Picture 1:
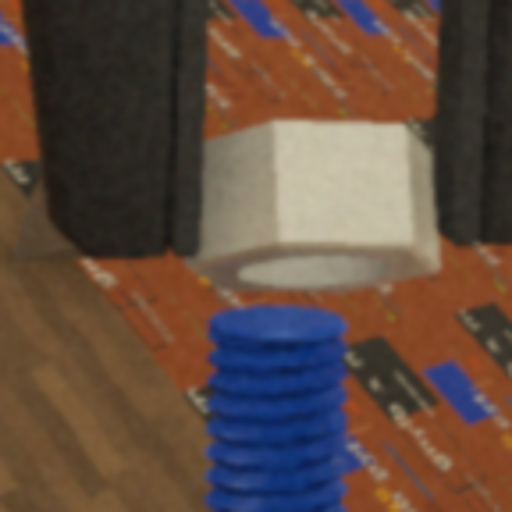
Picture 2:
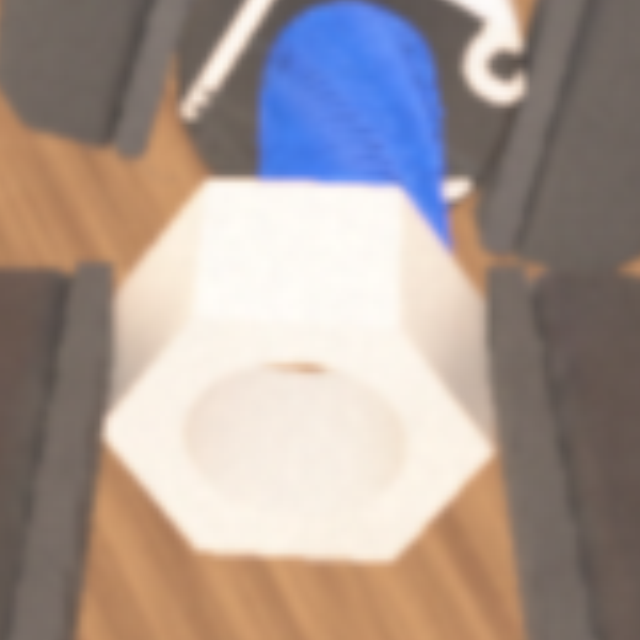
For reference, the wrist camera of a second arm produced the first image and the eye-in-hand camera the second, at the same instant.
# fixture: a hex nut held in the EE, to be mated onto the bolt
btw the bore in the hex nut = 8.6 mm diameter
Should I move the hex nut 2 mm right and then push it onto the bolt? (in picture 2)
Not yet. Swing the hex nut's rear end 3 degrees right and 21 degrees toward the camera, pivoting on its leading end. Then make that move, and slide it straight on.
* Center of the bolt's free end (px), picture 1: x=277, y=318
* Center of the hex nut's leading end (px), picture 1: x=314, y=271
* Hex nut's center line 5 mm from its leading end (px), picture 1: x=310, y=182
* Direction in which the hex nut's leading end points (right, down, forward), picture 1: [0.04, 0.92, -0.40]
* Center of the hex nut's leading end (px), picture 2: x=303, y=297
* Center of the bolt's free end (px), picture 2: x=355, y=268
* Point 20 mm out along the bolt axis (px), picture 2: x=366, y=549
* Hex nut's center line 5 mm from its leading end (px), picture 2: x=297, y=401
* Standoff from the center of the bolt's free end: 3 mm
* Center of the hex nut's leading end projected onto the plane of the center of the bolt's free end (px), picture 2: x=303, y=266
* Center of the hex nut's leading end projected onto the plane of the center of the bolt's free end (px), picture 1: x=314, y=317

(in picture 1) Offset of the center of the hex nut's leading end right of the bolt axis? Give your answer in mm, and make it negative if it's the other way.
2

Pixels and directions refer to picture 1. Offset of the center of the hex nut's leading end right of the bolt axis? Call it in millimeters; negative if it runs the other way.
2
